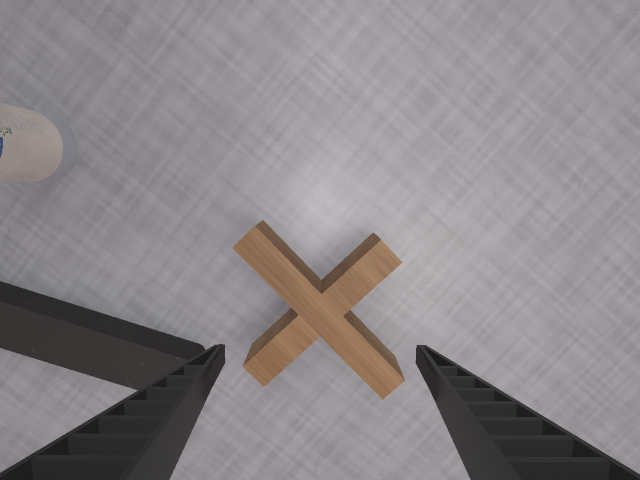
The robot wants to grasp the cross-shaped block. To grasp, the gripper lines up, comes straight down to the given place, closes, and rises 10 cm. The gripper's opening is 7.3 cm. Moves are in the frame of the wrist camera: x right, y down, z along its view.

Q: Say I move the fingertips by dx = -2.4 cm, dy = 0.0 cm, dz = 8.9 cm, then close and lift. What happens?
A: A finger hits the cross-shaped block on the way in.

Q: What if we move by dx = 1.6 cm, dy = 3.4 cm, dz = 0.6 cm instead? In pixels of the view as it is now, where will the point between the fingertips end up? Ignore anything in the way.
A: (360, 435)

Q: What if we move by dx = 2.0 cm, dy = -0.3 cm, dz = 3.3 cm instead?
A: (364, 326)
